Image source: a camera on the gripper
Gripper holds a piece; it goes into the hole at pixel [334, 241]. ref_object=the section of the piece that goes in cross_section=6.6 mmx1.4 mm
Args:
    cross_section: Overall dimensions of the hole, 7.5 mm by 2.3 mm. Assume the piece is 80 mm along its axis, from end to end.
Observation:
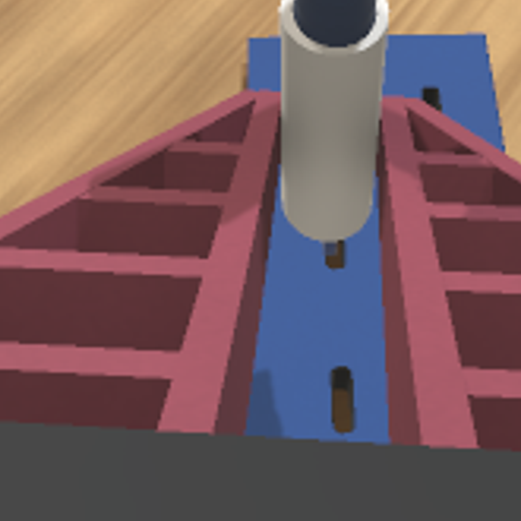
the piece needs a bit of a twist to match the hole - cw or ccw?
cw
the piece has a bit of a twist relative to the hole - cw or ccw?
ccw
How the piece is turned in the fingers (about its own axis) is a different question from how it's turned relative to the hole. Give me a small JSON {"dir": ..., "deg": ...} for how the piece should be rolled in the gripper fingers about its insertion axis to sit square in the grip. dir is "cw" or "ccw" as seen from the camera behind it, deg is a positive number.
{"dir": "cw", "deg": 12}
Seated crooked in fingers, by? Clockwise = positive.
-12°
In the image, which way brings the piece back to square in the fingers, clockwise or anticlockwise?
clockwise
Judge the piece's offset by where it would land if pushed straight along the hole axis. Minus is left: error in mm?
-1.2 mm
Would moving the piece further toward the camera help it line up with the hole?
No
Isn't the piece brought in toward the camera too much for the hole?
Yes
